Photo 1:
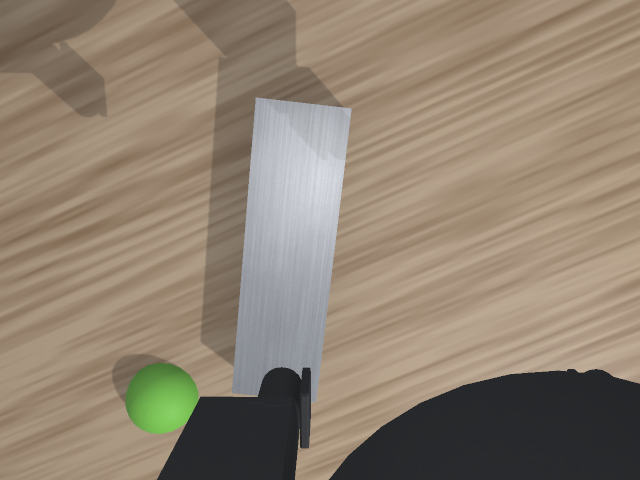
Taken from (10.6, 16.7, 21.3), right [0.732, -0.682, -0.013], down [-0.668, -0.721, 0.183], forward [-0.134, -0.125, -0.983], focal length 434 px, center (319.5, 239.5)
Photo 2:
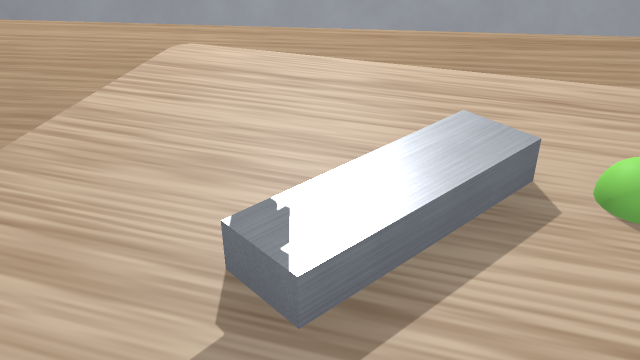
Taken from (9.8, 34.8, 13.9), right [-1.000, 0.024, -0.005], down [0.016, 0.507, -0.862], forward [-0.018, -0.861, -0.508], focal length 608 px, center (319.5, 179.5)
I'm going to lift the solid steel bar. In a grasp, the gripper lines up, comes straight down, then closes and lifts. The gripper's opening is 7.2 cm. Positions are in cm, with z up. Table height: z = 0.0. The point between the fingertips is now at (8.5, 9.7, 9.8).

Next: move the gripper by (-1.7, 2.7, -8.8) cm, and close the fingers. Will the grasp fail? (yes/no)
yes

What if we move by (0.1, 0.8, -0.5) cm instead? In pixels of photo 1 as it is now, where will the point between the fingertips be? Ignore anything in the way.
(417, 362)

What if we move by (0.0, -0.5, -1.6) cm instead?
(434, 377)

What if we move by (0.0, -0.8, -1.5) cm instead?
(440, 384)

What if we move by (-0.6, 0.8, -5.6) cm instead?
(379, 317)

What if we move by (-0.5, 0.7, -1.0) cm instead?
(402, 369)

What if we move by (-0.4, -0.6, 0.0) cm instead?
(439, 416)

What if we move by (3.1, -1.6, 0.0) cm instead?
(558, 361)
